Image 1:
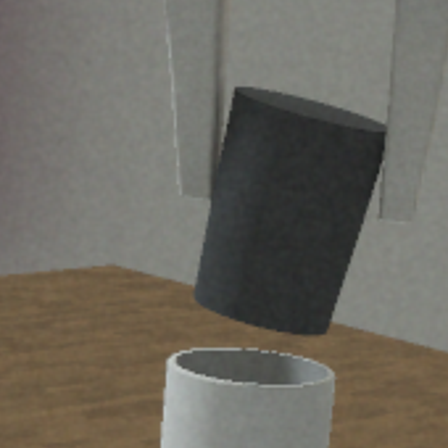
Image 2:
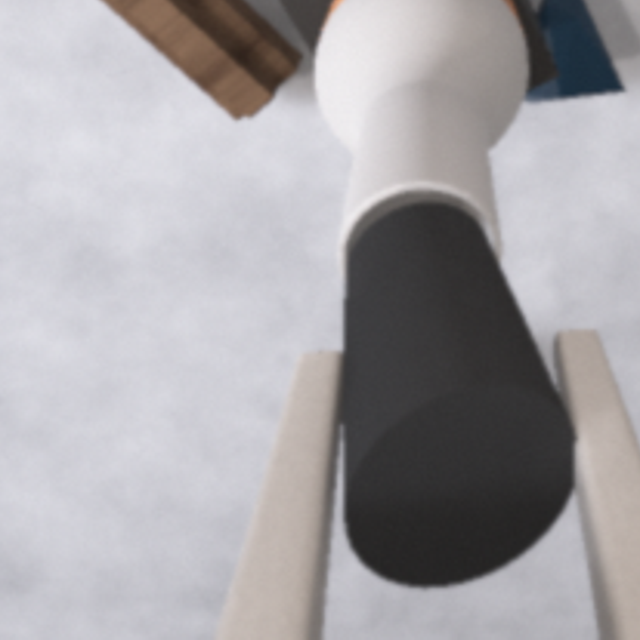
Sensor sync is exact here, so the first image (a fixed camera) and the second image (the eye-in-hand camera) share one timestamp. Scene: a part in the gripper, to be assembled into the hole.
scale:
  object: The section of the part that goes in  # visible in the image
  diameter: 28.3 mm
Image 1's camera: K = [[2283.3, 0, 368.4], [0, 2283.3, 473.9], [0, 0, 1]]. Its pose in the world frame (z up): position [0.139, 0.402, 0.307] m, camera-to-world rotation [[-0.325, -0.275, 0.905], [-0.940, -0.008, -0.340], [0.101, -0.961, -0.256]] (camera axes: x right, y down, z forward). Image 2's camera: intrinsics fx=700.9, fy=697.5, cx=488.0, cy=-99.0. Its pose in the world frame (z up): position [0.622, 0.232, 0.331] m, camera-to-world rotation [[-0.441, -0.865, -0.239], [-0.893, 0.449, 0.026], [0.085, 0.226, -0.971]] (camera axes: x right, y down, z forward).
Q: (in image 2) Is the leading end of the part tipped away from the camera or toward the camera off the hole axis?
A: away
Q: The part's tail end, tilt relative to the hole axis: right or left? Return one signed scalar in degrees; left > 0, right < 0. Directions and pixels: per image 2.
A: -9
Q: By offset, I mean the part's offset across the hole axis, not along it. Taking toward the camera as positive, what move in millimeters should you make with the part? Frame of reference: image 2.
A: -5 mm
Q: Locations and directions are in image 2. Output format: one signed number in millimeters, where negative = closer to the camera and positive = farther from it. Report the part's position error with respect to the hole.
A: -5
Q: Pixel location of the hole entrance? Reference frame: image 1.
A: (251, 366)
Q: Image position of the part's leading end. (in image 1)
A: (260, 313)
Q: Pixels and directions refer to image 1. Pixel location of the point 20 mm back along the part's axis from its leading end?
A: (287, 211)
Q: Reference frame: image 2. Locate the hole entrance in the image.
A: (420, 255)
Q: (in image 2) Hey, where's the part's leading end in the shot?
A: (419, 267)
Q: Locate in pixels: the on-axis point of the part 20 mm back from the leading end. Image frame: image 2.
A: (439, 360)
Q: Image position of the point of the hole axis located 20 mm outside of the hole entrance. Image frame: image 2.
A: (419, 342)
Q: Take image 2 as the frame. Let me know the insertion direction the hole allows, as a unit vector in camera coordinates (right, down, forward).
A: [-0.08, -0.23, 0.97]
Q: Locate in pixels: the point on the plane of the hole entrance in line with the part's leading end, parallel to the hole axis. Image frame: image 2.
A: (419, 232)
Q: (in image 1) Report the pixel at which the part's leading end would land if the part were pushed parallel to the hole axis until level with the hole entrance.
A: (256, 361)
